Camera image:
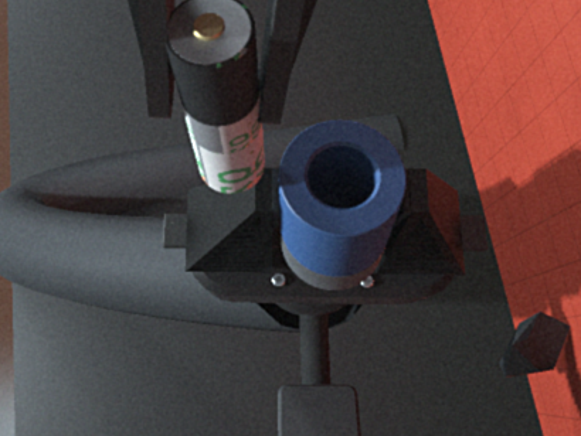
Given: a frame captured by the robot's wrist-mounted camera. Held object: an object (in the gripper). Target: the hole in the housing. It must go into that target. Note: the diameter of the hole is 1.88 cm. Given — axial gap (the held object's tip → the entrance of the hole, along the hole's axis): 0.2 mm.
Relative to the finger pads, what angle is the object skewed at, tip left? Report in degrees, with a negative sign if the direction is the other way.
-7

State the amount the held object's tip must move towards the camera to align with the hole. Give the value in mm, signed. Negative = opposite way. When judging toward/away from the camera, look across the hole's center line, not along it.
3.7

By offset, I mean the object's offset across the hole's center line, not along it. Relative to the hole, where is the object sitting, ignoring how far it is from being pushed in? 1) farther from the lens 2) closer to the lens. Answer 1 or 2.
1

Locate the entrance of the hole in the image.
(342, 175)

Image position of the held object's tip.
(232, 163)

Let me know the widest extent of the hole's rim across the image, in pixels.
70 px

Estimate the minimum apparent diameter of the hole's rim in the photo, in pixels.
63 px

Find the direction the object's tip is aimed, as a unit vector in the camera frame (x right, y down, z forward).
[0.07, 0.49, 0.87]

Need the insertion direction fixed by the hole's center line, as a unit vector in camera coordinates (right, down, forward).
[0.07, 0.49, 0.87]

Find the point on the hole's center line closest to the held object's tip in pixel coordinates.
(342, 174)

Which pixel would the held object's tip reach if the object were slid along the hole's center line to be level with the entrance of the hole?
(232, 163)
